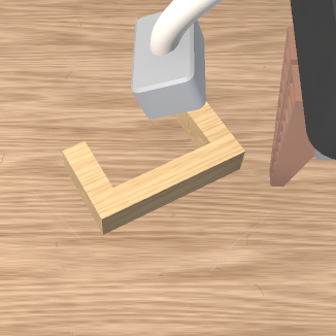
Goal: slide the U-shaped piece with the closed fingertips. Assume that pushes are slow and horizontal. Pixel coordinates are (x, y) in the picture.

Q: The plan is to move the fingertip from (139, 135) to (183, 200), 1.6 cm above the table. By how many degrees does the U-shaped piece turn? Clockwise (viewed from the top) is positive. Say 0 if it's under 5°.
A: 0

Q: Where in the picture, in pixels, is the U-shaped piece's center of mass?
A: (159, 168)
